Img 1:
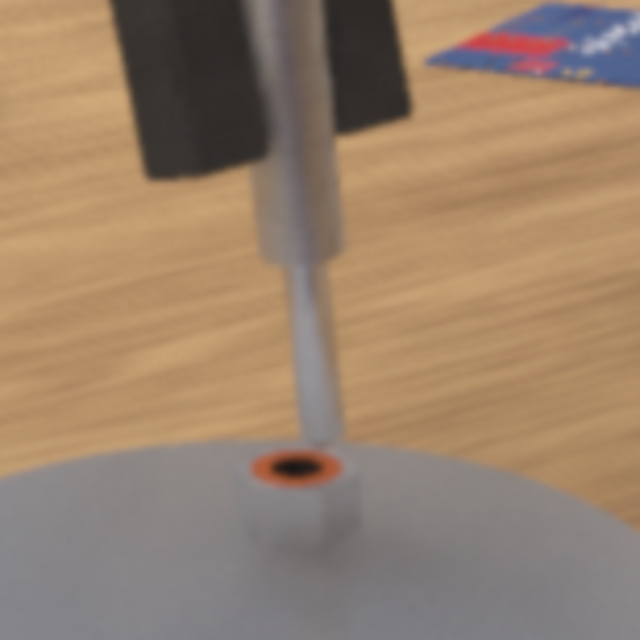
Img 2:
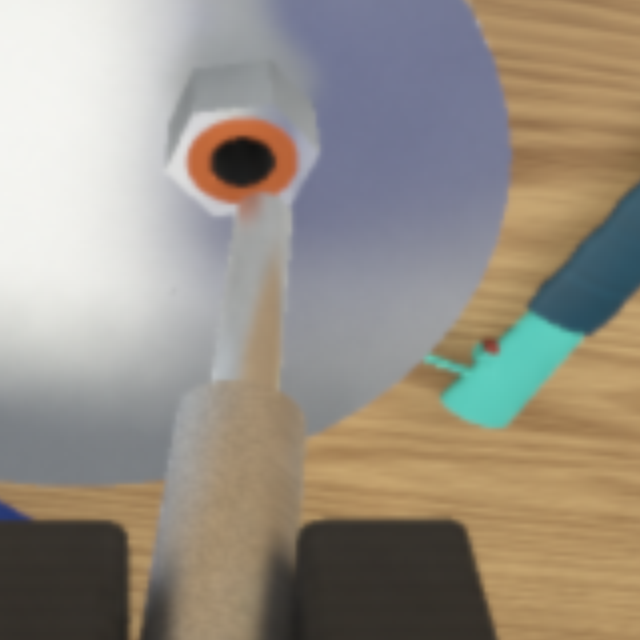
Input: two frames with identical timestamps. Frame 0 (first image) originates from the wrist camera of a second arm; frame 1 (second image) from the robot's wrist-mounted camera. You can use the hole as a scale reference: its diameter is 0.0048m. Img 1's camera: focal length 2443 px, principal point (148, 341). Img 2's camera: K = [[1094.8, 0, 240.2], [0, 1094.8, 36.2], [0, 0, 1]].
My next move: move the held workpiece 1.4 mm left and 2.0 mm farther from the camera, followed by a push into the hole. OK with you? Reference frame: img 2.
No. That move goes the wrong way. Tilt the held workpiece's tail end 6.4° right, pivoting on its leading end. Move the held workpiece 1.4 mm left and 2.0 mm closer to the camera. Then push it straight in.
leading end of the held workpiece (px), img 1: (323, 439)
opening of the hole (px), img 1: (296, 468)
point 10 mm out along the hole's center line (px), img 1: (294, 361)
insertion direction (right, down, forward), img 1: [0.04, 0.94, 0.35]
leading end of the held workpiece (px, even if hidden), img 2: (264, 208)
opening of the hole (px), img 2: (242, 162)
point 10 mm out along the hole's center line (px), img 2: (246, 263)
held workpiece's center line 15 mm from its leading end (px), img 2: (245, 380)
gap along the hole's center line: 2.8 mm
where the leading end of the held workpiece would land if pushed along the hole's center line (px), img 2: (262, 182)
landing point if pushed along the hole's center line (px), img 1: (324, 469)
